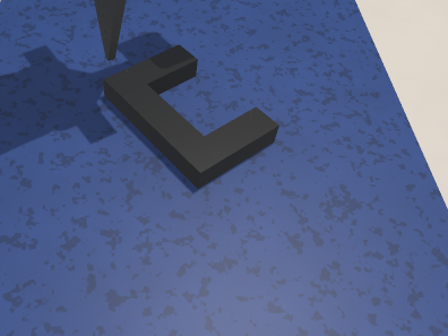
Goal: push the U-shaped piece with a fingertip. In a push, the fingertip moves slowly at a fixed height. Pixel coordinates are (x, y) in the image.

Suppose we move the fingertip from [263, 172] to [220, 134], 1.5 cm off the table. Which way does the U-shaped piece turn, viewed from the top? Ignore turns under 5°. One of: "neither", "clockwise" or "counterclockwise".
neither
